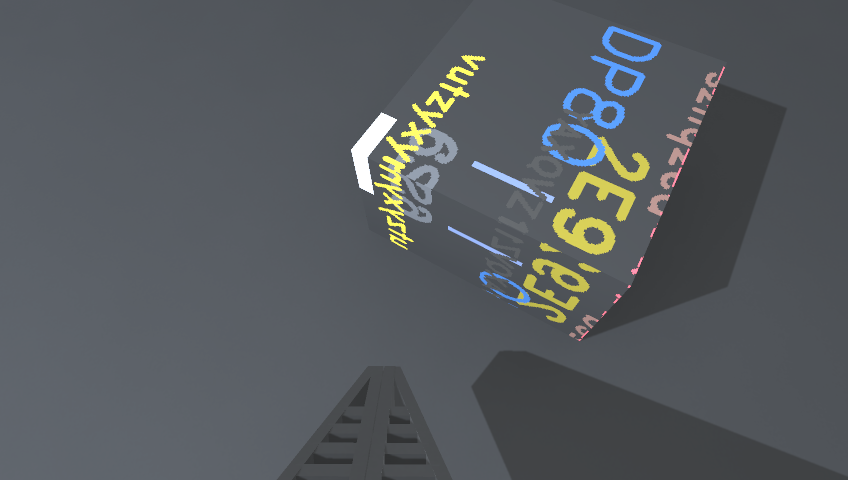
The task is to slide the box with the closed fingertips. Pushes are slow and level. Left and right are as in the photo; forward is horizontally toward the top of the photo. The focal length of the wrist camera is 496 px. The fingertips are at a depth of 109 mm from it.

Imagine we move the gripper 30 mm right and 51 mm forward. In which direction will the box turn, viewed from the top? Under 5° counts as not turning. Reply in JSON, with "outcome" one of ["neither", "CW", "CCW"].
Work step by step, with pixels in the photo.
The push goes from (384, 385) to (503, 191).
In the photo, it goes mostly up.
The center of mass is at (533, 152). Projected to the push's height, it's at (538, 135).
The push's line passes through the center of mass.
Pushing up, through the center of mass, slides it with almost no turn.
Answer: {"outcome": "neither"}
